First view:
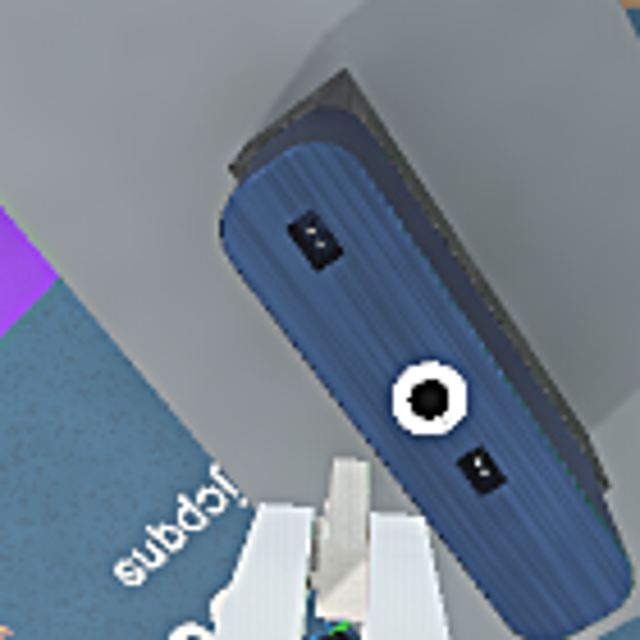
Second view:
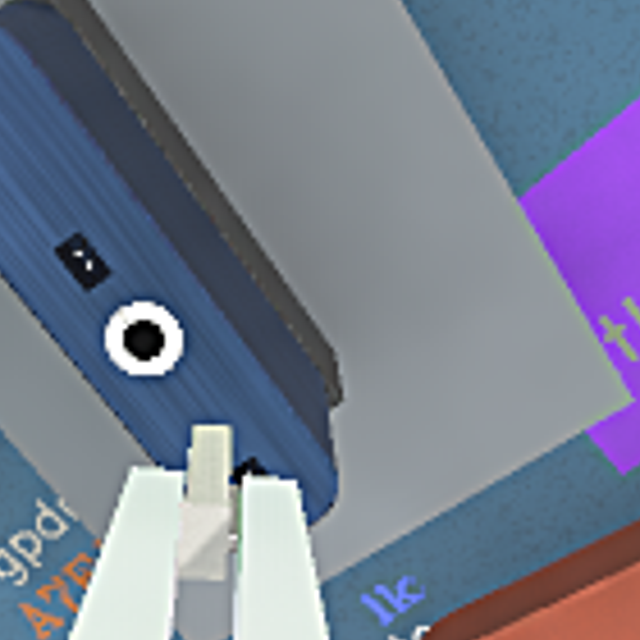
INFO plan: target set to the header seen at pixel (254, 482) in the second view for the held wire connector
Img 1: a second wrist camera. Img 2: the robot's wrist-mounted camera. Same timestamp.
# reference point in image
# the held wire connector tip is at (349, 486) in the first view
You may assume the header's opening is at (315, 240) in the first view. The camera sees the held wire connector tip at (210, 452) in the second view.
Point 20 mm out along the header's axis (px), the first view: (307, 273)
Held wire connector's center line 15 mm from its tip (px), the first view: (345, 541)
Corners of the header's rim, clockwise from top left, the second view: (227, 472), (253, 455), (281, 491), (255, 507)
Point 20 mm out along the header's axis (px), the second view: (254, 539)
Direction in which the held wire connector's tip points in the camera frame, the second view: [0.01, -0.45, 0.89]
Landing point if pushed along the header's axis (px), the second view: (218, 352)
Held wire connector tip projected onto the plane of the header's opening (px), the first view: (355, 387)
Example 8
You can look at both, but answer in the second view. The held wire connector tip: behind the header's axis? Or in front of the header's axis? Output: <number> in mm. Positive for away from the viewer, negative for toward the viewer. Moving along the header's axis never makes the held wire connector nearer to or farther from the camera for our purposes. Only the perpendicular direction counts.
-23.4
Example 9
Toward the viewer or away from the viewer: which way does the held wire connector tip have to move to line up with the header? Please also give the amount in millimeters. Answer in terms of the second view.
23.4 mm away
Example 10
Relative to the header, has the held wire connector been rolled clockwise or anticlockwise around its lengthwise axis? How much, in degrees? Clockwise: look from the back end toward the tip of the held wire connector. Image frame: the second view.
40 degrees clockwise
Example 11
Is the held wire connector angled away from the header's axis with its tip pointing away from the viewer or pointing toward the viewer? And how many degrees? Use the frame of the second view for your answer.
1 degree away
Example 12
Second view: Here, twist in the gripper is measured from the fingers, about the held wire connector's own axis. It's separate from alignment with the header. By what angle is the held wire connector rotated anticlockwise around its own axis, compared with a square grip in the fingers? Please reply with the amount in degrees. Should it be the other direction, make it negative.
0
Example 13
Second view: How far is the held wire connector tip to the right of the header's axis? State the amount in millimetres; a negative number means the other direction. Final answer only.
-6.9
